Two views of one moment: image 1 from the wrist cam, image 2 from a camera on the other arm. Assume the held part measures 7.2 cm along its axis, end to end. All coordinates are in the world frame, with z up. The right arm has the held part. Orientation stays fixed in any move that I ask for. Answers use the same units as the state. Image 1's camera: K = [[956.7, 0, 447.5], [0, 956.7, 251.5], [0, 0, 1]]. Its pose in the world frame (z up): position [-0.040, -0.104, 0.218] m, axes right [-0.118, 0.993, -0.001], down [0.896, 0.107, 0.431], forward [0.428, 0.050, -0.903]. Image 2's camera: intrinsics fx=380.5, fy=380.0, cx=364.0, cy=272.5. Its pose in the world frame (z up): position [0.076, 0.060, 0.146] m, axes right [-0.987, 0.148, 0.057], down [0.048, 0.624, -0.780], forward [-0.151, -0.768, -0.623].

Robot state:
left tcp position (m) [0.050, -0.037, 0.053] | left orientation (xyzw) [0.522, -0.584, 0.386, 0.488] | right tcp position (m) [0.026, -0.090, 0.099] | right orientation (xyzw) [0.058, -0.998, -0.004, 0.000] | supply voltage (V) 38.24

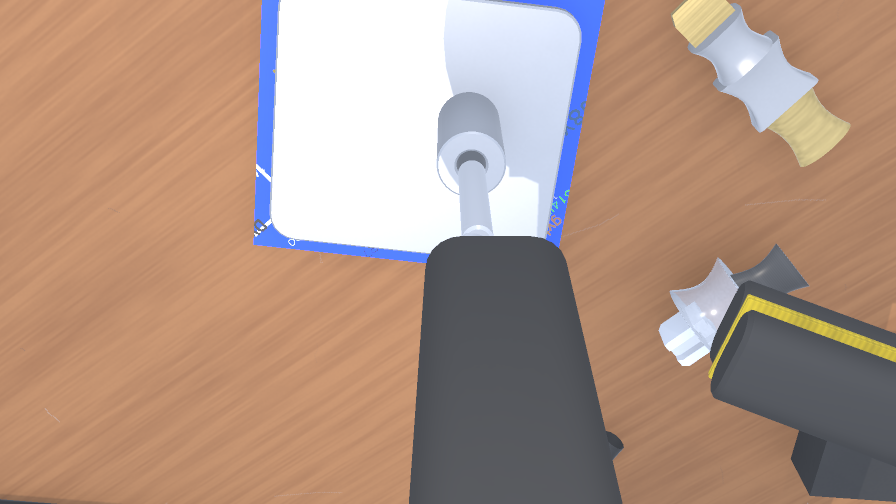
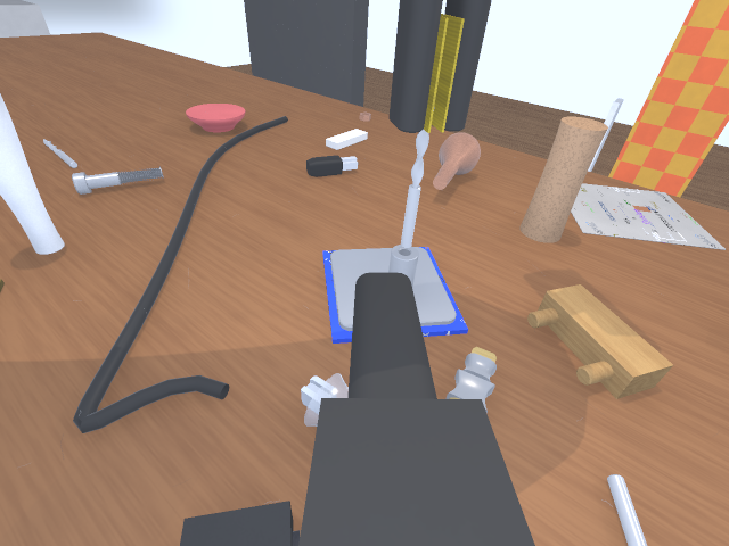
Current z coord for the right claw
0.099
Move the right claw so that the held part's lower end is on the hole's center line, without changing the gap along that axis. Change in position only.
[0.000, 0.000, 0.000]
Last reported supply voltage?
38.24 V
